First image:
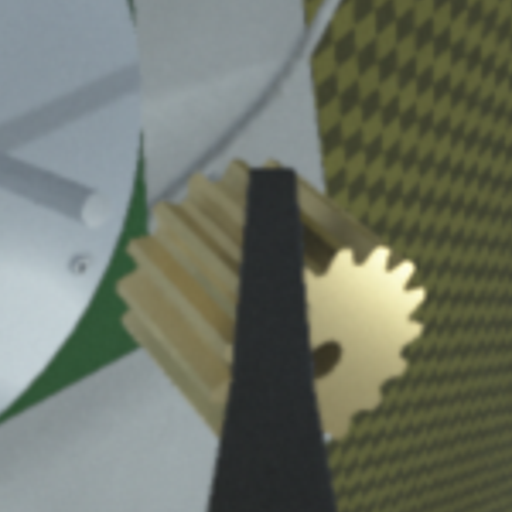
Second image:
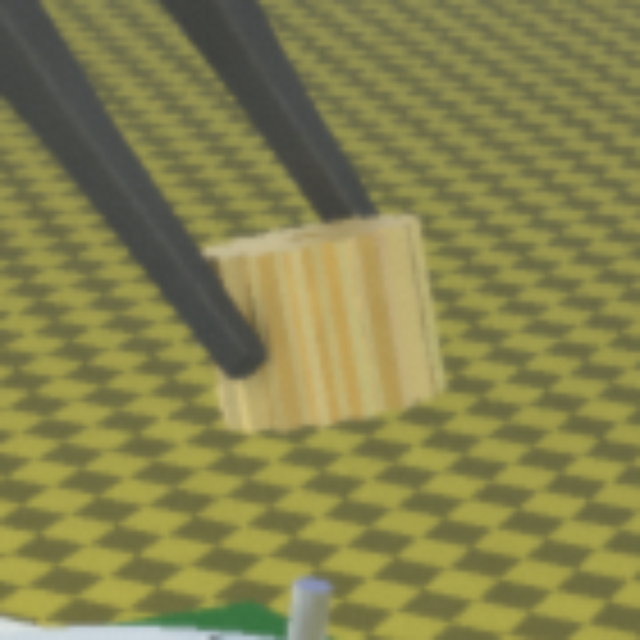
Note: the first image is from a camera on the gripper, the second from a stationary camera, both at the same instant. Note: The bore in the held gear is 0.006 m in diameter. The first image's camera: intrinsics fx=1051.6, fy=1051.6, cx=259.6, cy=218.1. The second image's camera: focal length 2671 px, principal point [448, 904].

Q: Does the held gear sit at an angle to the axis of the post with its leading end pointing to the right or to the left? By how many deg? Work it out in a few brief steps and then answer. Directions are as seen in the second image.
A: Leading end at [334, 405]
20 mm back along its center line: [309, 263]
If it were straight, that would be at [351, 264]
The difference has a component of 41.9 px to the left
At about 7.22 px/mm, that's 41.9 / 7.22 = 5.8 mm
Its rear end leans asin(5.8 / 20) = 17° that way, so its leading end points to the right
Answer: Right, 17°

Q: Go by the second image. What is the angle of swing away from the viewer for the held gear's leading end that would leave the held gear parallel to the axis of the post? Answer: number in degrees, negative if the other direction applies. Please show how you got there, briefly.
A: If it were straight, the held gear would be seen about 76° from end-on
It's seen about 81° from end-on
Its rear end leans 81 - 76 = 5° away from the viewer, so its leading end points toward the viewer
Answer: 5

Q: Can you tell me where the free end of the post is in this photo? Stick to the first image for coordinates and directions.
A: [96, 209]

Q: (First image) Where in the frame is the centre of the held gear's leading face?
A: [222, 261]

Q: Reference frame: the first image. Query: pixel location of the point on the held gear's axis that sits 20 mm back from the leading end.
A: [305, 343]

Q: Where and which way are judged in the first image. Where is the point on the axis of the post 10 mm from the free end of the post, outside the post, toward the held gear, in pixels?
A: [140, 227]

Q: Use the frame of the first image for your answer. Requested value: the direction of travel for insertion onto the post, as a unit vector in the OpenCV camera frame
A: [-0.74, -0.27, 0.61]

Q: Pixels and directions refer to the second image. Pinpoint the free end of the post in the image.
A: [313, 585]

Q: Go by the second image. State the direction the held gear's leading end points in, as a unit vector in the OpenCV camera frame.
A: [0.16, 0.93, 0.34]

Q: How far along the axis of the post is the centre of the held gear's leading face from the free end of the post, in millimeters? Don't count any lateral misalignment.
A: 26.7 mm

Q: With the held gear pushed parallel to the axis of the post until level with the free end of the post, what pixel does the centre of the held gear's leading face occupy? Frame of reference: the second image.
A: [313, 585]

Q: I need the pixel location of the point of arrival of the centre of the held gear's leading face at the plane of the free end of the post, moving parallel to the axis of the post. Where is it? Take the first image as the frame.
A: [97, 209]
